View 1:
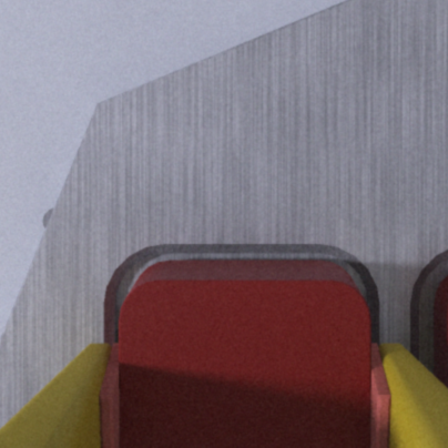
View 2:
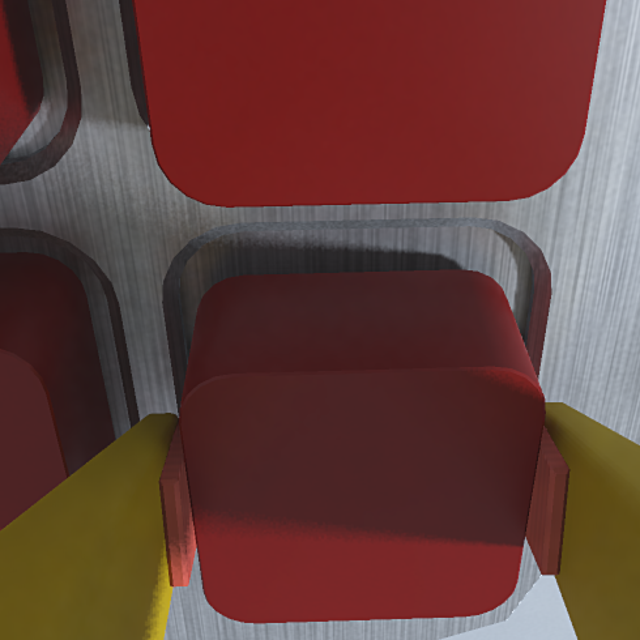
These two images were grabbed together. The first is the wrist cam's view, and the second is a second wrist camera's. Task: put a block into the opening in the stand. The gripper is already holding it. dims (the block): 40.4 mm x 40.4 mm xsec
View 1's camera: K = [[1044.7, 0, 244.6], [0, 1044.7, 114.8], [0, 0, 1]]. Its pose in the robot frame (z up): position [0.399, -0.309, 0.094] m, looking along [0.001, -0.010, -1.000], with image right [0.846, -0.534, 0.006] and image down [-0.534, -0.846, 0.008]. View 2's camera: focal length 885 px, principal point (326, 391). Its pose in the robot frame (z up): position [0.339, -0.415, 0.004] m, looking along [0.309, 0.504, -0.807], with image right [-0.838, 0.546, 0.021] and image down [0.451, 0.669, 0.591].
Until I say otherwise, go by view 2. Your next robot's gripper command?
It's lined up and straight, so slide it straight in.

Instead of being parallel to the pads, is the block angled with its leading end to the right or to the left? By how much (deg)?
0 degrees

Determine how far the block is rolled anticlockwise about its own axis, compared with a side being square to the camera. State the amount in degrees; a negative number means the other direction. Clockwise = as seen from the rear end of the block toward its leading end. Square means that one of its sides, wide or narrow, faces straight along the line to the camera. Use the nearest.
-4
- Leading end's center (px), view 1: (245, 371)
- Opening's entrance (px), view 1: (241, 382)
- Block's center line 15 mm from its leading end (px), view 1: (245, 394)
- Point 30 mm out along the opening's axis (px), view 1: (242, 433)
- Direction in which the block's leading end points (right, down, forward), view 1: [0.00, -0.01, 1.00]
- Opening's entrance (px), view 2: (356, 387)
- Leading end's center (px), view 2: (352, 400)
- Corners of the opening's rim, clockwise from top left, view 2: (168, 238), (546, 229), (506, 505), (204, 513)
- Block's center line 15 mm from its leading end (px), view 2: (358, 471)
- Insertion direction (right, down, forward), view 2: [-0.02, -0.59, 0.81]
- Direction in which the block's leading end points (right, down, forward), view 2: [-0.03, -0.59, 0.81]
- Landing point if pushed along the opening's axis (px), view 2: (352, 399)
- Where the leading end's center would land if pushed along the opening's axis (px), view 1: (245, 371)

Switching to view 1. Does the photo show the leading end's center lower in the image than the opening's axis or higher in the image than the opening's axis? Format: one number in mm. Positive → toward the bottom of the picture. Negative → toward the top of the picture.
-2.0

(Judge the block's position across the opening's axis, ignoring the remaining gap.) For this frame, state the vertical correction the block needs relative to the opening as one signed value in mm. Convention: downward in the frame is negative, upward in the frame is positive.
-2.0 mm
